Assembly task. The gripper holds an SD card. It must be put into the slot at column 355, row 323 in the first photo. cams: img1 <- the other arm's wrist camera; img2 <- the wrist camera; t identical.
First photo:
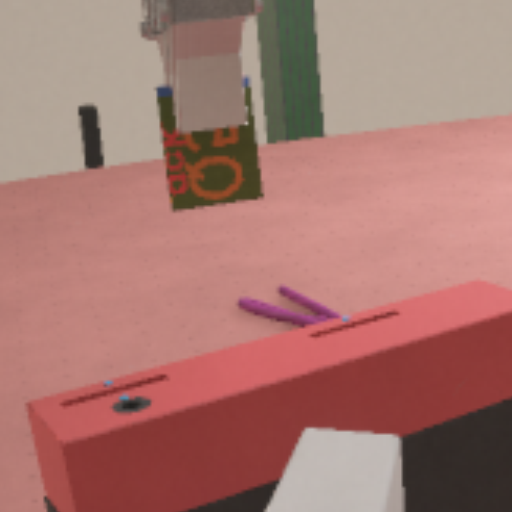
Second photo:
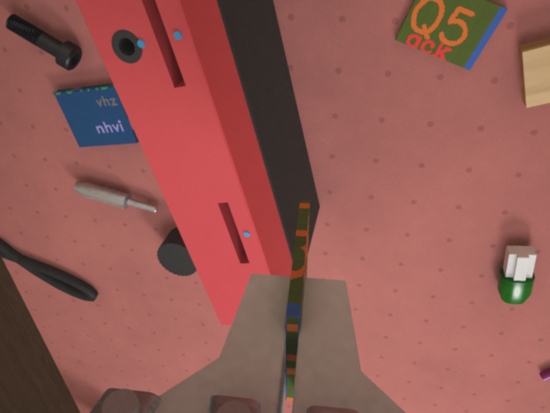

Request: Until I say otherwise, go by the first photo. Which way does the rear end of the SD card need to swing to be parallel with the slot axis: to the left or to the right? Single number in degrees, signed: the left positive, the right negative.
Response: -1
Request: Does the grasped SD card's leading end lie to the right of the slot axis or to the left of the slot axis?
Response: Left
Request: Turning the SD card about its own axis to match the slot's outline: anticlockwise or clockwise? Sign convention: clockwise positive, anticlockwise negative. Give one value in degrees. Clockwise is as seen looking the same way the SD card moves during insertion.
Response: -14
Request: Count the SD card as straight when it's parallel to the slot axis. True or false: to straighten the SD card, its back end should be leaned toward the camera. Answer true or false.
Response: true
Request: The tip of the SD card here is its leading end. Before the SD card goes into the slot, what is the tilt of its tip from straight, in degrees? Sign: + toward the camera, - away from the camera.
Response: +6°
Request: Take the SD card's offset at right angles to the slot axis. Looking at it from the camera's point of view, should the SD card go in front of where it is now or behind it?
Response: front
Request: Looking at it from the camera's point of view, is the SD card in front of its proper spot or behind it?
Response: behind
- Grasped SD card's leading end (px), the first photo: (217, 204)
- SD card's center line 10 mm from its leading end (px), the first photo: (212, 166)
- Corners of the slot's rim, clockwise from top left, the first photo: (307, 334), (394, 310), (402, 313), (314, 338)
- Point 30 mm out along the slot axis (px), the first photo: (345, 205)
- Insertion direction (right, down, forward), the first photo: [0.06, 0.96, 0.28]
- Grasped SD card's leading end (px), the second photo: (303, 242)
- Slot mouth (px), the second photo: (234, 234)
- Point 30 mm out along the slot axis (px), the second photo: (201, 302)
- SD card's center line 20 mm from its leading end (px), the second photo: (297, 309)
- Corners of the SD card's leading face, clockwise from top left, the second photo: (300, 198), (310, 199), (306, 279), (298, 279)
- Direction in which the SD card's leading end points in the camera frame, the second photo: [0.12, -0.58, 0.81]
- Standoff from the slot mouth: 29.1 mm
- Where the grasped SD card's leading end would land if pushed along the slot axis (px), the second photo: (321, 176)
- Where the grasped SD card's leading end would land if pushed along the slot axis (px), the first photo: (230, 311)
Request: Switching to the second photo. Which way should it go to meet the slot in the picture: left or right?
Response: Left
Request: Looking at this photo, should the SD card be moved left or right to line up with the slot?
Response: It should be moved left.
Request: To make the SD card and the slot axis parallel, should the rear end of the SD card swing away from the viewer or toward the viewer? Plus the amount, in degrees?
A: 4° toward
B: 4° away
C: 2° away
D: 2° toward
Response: C
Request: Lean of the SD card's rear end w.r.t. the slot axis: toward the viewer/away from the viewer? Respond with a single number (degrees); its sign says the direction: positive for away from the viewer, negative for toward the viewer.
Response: -2
